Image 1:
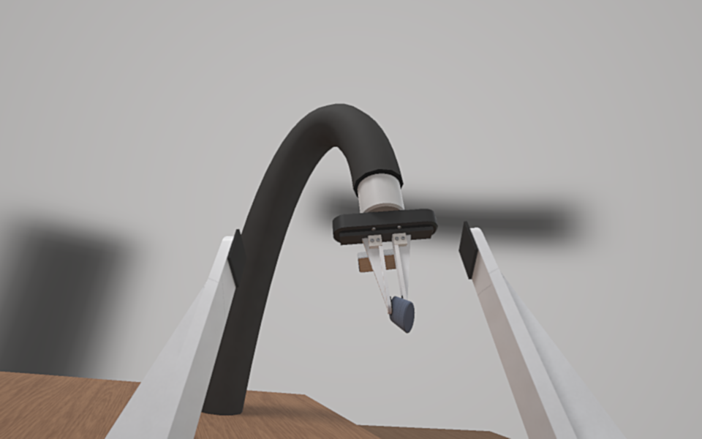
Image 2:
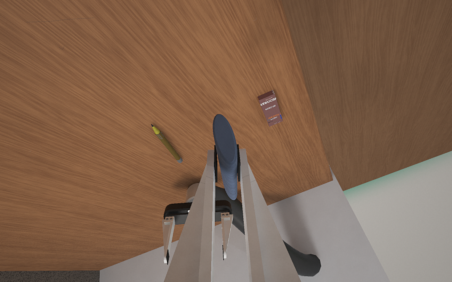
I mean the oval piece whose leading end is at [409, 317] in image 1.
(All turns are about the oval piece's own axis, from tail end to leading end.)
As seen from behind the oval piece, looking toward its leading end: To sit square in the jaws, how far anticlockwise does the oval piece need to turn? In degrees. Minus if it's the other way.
-12
